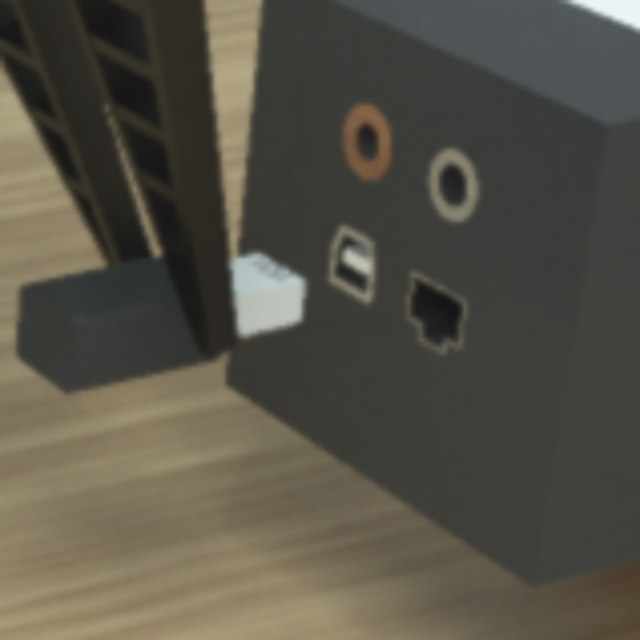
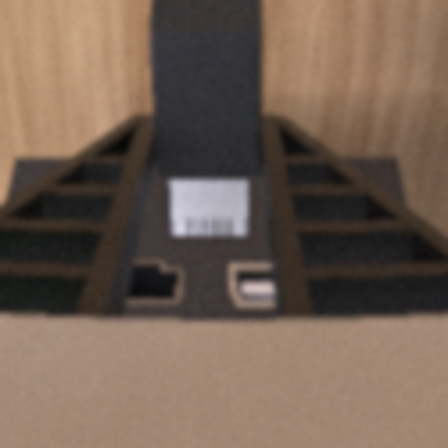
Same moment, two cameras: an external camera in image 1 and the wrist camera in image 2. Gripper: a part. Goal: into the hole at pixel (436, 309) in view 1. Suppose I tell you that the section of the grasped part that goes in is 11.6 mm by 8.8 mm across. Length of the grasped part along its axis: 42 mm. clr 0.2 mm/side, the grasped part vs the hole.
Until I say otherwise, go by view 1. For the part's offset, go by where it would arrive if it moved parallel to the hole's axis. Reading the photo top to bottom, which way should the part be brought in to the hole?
Toward the bottom

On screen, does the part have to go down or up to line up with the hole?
Down

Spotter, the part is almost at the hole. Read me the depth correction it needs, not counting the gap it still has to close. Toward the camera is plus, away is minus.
+9 mm

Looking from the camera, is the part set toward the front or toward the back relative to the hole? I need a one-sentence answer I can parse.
It is set toward the back.
